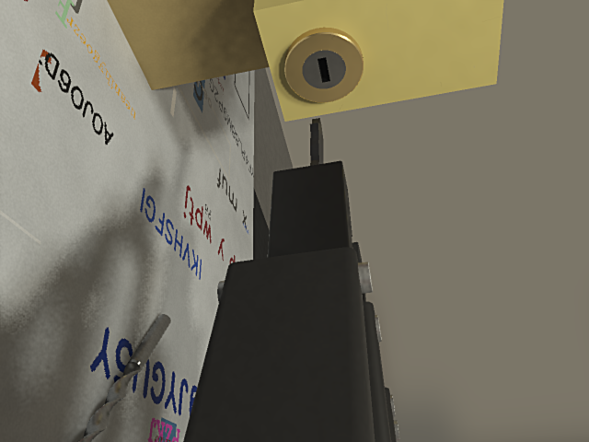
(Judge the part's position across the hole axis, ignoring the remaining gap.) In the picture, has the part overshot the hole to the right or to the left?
It has overshot to the left.

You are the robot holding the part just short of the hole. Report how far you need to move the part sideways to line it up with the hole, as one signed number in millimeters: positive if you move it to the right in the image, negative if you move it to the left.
+3.3 mm

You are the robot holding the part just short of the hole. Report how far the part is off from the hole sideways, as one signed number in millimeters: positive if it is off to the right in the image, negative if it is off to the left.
-3.3 mm

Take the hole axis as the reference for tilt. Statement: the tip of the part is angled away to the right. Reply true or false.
true

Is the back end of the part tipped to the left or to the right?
left

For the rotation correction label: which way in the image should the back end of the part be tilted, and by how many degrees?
Right, 2°
